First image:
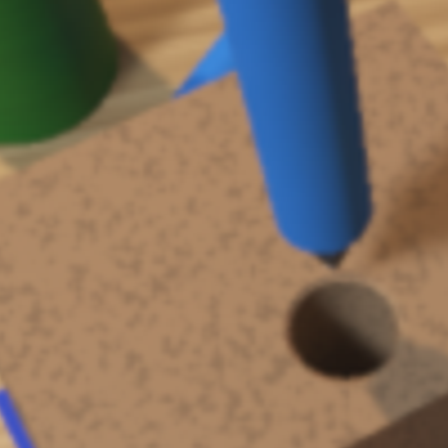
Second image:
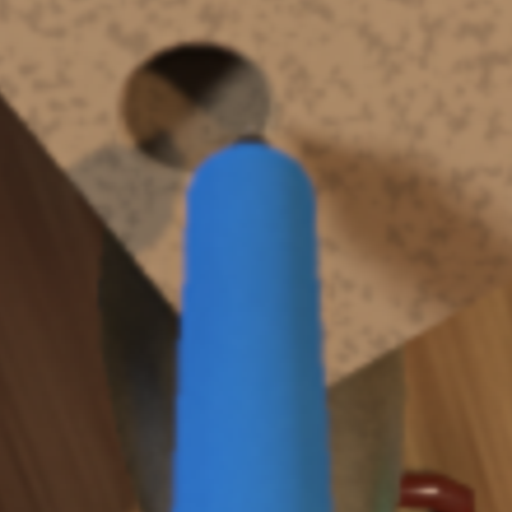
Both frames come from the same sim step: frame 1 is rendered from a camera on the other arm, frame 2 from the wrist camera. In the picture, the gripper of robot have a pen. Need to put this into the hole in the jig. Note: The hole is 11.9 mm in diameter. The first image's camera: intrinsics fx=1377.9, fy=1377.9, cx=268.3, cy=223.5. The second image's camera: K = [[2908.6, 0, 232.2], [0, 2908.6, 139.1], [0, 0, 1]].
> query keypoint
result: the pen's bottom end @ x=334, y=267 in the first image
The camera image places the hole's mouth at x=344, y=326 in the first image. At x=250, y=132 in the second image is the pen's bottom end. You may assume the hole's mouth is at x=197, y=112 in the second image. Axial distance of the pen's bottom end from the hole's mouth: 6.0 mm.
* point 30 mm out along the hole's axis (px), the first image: x=351, y=175
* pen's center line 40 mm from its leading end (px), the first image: x=292, y=48
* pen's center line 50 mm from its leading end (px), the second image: x=252, y=456
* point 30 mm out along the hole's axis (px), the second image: x=216, y=315
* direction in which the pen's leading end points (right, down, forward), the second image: [0.00, -0.41, 0.91]
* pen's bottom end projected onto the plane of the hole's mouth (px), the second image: x=245, y=96
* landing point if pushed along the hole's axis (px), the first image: x=333, y=294

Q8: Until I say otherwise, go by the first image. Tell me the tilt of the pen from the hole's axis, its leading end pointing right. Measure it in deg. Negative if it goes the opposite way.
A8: 5

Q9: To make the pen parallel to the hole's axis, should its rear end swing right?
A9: yes

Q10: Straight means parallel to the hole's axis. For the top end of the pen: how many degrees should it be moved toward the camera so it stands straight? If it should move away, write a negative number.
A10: -3°

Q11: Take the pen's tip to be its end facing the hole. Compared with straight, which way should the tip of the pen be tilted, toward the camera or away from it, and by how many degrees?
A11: Toward the camera, 3°

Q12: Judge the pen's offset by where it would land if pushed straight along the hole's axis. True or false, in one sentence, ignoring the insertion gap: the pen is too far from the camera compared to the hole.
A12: True, it is too far from the camera.

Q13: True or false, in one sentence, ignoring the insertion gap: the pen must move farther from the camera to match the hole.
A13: False, it must not move farther from the camera.

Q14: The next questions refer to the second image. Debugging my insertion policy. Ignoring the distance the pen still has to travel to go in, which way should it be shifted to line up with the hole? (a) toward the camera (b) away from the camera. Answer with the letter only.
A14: b
